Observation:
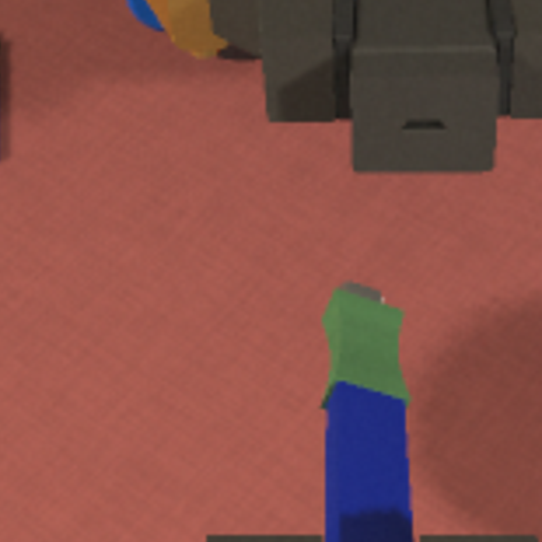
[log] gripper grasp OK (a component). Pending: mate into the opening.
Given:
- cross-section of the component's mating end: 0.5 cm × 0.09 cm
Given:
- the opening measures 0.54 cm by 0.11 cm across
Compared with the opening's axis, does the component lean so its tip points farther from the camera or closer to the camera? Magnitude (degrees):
3.6° farther
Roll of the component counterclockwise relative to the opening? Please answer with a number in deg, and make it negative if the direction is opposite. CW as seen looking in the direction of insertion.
-22.5
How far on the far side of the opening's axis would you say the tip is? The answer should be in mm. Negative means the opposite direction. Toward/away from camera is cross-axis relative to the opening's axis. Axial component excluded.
2.5
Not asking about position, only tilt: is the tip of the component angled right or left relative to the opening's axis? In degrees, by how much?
2.0° left
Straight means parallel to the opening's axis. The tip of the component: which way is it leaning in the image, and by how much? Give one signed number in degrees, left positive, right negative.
2.0°
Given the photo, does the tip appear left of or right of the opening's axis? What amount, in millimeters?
6.7 mm left
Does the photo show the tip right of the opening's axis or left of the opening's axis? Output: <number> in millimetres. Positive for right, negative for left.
-6.7
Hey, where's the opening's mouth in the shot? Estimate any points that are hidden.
(423, 125)
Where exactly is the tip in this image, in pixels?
(362, 288)
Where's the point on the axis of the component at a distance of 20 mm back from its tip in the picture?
(365, 407)
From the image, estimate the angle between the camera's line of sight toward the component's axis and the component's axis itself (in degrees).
32.2
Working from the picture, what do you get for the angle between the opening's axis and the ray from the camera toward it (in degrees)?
28.7
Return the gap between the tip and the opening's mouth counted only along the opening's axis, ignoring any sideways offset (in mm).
28.8
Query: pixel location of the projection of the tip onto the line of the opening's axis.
(428, 268)
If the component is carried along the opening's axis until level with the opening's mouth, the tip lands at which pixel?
(367, 145)
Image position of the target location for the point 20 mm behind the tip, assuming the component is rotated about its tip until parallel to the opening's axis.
(357, 418)
